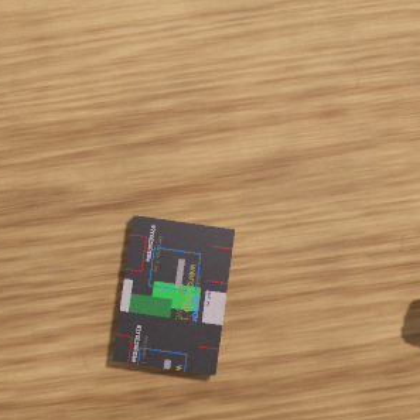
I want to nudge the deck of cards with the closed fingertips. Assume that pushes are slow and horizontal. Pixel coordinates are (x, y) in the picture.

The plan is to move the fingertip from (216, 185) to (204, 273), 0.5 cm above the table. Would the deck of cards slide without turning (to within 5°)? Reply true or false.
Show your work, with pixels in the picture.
In the picture, it goes mostly down.
The center of mass is at (174, 293).
The push's line passes right of the center of mass.
Pushing down, right of the center of mass, turns it clockwise.
Answer: false
